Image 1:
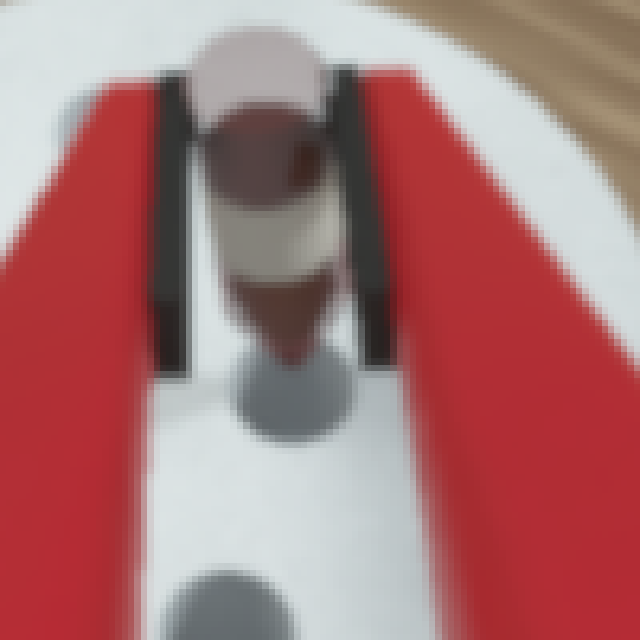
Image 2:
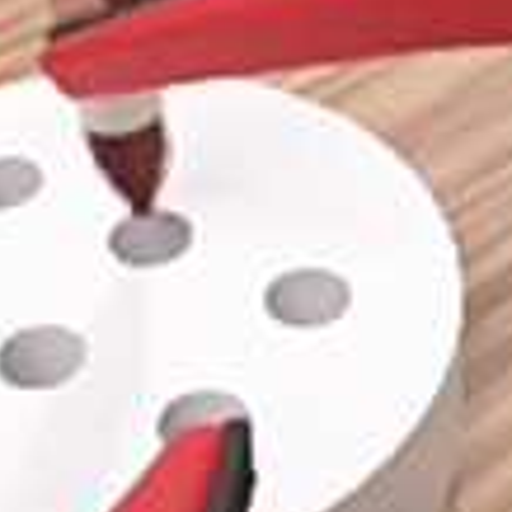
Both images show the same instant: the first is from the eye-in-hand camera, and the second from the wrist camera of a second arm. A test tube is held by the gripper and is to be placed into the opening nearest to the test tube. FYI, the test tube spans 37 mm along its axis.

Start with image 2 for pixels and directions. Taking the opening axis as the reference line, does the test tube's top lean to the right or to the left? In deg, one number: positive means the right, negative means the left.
-3.0
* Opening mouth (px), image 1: [291, 386]
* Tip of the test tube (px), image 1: [293, 355]
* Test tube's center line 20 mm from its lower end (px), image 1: [273, 214]
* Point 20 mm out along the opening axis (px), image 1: [285, 255]
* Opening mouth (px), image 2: [150, 238]
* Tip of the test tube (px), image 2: [143, 212]
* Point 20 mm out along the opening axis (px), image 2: [133, 116]
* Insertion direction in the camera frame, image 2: [0.01, 0.76, 0.65]
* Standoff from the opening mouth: 4.1 mm
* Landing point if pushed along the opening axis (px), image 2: [146, 236]
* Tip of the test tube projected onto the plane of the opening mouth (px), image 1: [294, 380]
